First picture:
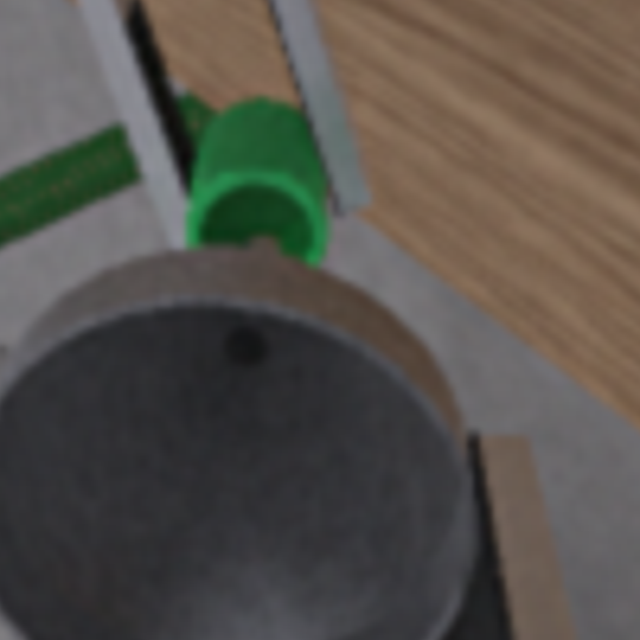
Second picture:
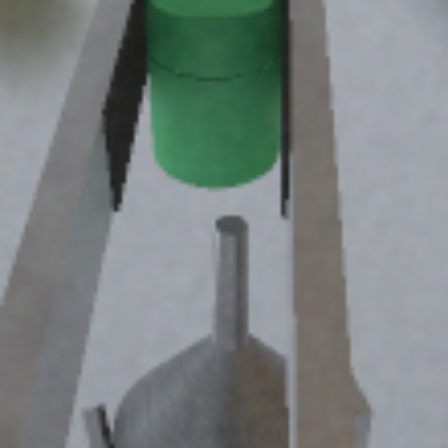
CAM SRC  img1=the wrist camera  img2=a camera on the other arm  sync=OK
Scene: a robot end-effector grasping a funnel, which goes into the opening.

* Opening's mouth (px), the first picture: [256, 235]
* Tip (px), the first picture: [262, 255]
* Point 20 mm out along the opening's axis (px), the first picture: [250, 306]
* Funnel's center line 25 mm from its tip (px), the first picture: [247, 343]
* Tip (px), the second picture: [231, 225]
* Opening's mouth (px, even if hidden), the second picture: [216, 149]
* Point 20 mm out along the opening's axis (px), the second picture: [219, 244]
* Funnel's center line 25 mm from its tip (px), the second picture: [230, 334]
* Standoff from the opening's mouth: 12.9 mm
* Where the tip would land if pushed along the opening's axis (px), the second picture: [230, 161]
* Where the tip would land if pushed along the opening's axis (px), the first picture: [265, 212]
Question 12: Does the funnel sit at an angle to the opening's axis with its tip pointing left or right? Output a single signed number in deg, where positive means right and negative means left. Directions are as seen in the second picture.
1
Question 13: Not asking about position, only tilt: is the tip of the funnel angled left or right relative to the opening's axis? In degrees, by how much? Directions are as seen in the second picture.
Right, 1°
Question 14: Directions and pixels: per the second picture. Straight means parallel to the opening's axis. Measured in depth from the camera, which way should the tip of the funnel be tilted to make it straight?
Toward the camera
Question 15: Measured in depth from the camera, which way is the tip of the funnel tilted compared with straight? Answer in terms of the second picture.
Away from the camera
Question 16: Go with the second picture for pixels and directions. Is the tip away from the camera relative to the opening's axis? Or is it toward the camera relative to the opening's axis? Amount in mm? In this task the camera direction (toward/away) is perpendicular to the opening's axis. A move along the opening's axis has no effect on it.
Toward, 3.0 mm
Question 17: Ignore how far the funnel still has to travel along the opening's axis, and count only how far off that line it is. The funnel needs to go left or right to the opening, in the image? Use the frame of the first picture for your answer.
Left
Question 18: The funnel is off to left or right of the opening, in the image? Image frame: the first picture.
Right
